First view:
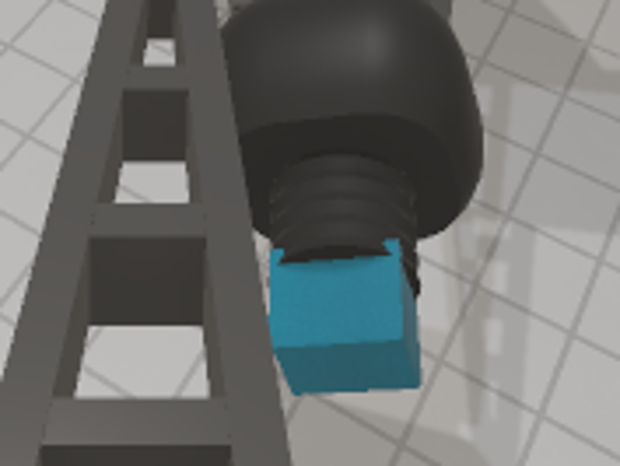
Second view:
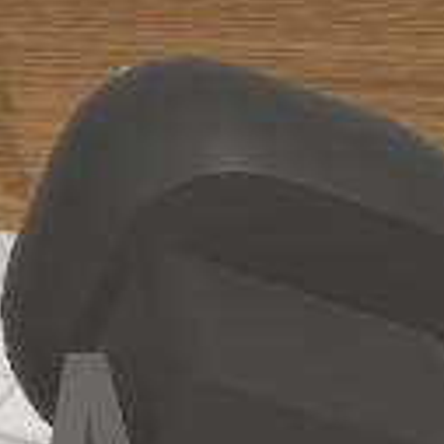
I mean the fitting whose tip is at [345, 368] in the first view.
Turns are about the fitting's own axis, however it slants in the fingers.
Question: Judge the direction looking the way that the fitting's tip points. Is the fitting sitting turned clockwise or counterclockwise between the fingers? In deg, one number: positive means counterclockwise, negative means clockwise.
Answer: -19

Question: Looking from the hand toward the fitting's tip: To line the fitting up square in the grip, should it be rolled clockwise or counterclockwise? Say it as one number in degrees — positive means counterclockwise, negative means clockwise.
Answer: +19

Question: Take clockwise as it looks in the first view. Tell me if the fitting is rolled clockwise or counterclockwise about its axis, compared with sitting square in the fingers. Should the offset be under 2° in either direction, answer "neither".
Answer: Counterclockwise
